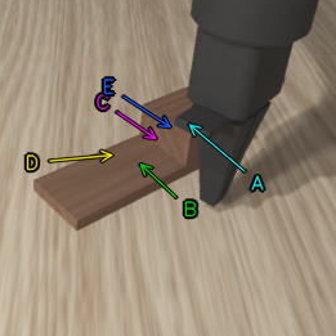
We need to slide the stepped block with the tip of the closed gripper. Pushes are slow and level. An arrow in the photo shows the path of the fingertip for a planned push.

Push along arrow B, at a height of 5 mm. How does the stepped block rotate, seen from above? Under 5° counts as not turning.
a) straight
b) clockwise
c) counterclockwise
b
